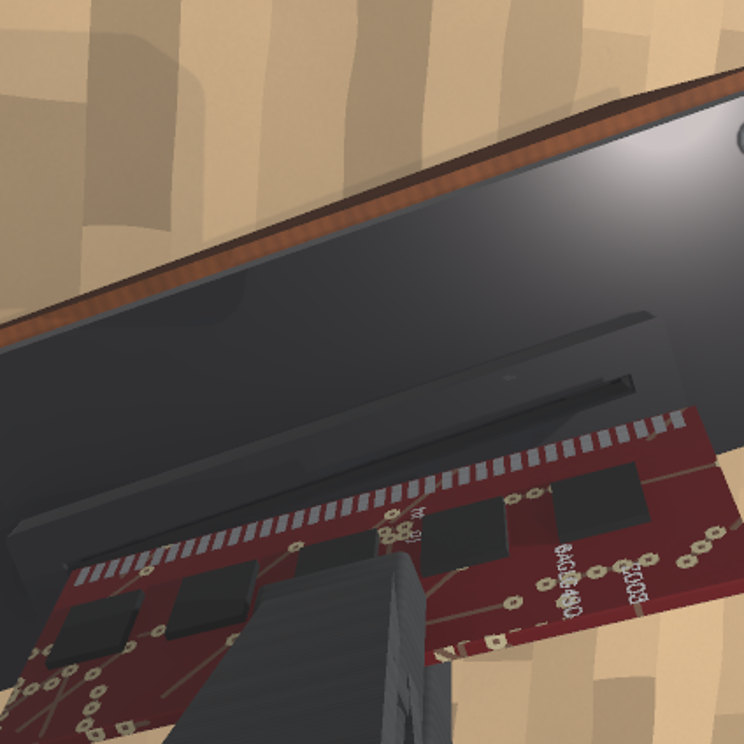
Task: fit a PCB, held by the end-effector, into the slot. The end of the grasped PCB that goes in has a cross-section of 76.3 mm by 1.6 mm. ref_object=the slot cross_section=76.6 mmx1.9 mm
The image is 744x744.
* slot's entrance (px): (345, 479)
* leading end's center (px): (368, 497)
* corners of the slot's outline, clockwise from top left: (75, 562), (618, 380), (622, 394), (81, 575)
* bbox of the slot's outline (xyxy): [75, 380, 622, 575]
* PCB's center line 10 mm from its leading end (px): (362, 546)
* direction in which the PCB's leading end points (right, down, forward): [0.06, -0.47, 0.88]
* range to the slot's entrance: 14.8 cm
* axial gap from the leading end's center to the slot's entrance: 1.4 cm
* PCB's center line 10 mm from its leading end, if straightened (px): (369, 525)
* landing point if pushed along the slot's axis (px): (366, 463)
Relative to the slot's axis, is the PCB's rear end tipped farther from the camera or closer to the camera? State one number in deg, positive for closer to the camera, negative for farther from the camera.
-14
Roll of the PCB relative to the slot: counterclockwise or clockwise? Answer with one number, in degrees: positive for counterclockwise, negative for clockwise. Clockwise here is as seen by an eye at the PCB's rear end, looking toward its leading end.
0
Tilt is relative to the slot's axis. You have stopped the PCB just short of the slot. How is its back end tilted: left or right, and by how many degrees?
Left, 5°
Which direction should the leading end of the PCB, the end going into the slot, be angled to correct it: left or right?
left
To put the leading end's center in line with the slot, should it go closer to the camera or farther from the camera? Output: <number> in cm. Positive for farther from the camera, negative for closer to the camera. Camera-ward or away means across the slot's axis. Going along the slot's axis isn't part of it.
0.2
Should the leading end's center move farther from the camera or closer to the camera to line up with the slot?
farther
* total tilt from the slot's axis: 15 deg
